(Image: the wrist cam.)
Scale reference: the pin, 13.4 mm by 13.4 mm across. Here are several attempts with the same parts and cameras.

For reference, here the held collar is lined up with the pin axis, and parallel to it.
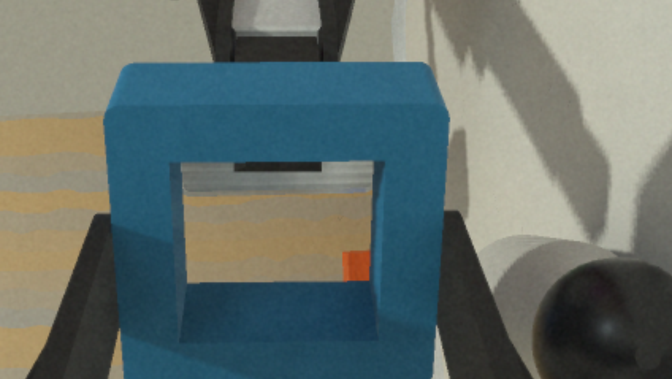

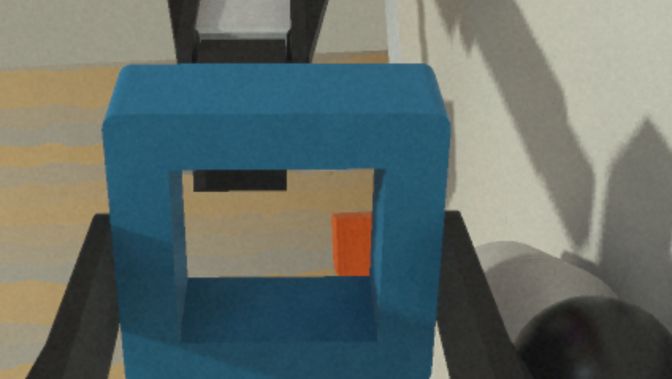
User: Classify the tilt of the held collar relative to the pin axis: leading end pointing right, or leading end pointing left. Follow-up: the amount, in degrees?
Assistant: 0°

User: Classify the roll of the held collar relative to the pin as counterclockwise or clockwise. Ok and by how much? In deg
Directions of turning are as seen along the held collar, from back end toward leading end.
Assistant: 0°

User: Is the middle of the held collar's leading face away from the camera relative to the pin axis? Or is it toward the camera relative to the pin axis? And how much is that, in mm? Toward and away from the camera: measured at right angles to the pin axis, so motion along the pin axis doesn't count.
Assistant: 0.0 mm
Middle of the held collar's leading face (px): (278, 198)
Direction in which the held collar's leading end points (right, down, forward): [-0.02, -0.47, 0.88]

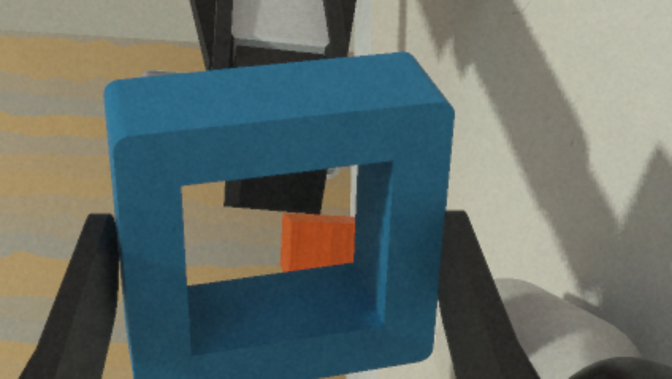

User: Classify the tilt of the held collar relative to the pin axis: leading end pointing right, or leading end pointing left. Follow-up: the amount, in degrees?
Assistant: Left, 11°

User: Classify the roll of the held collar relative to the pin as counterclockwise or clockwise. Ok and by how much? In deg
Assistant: Counterclockwise, 7°

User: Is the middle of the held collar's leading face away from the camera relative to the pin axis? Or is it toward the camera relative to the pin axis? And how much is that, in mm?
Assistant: Away, 0.8 mm
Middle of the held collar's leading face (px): (265, 198)
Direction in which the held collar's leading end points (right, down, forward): [-0.24, -0.49, 0.84]

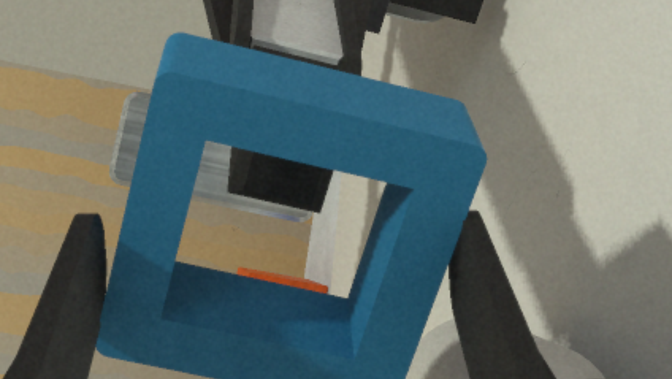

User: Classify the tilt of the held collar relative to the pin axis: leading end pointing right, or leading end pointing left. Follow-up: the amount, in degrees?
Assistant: 0°

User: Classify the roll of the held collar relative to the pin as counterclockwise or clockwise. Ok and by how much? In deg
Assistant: 0°

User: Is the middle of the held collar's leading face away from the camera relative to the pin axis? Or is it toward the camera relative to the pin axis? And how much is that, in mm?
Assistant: Away, 1.9 mm
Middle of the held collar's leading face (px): (283, 200)
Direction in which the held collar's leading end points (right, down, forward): [-0.03, -0.41, 0.91]

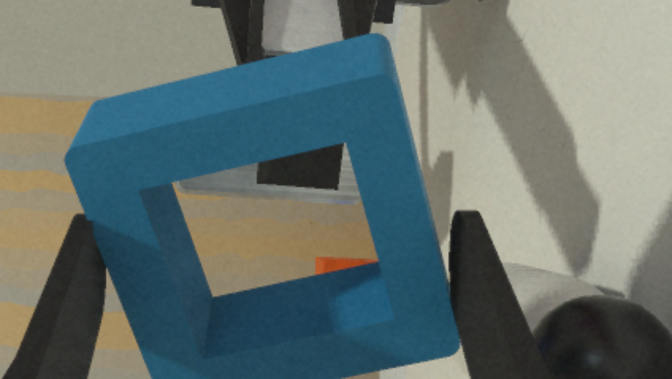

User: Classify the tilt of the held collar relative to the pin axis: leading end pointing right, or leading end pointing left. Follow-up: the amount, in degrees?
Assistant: Right, 2°

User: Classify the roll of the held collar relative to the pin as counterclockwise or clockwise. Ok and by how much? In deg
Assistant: Counterclockwise, 21°

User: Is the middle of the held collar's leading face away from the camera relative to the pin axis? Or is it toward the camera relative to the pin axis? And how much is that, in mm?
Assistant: Toward, 7.7 mm
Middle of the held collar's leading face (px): (275, 200)
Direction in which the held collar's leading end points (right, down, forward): [0.02, -0.42, 0.91]

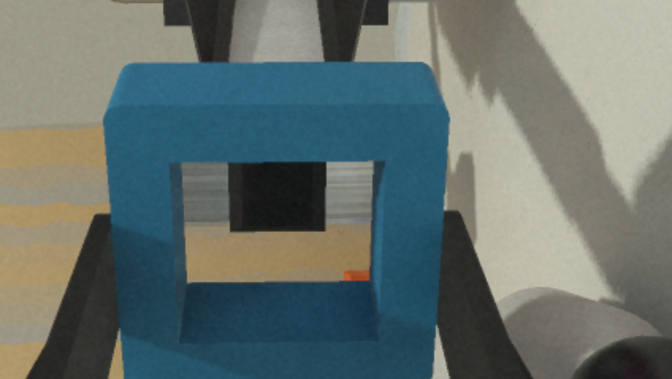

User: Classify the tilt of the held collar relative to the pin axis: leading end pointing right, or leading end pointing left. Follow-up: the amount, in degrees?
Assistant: 0°

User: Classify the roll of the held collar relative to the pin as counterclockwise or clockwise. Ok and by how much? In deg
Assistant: 0°

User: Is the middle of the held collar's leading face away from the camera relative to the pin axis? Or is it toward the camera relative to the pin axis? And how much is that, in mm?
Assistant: Toward, 1.9 mm
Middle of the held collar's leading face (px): (277, 201)
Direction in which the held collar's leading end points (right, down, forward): [-0.03, -0.41, 0.91]

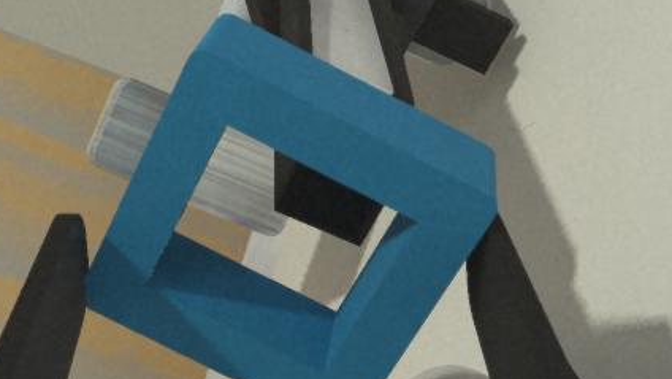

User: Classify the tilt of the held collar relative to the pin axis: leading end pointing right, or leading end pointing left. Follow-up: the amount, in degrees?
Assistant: Right, 10°

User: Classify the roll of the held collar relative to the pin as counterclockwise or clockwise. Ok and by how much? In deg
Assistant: 0°

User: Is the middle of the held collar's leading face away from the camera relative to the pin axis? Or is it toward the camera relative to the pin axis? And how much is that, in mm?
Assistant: Toward, 2.1 mm
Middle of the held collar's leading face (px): (294, 201)
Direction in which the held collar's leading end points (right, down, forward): [0.14, -0.40, 0.90]

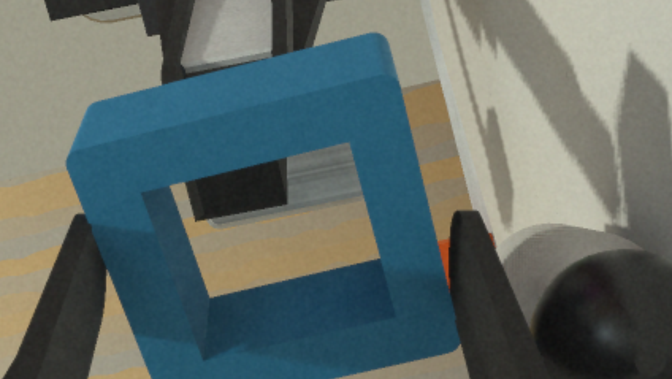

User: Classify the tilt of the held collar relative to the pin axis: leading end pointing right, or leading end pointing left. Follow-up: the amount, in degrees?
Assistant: 0°

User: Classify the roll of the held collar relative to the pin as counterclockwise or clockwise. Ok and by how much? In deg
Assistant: Counterclockwise, 4°

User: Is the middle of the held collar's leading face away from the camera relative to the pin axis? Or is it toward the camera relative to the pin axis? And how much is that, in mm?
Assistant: Toward, 0.9 mm
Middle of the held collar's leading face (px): (273, 200)
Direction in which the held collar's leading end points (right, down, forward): [-0.02, -0.43, 0.90]
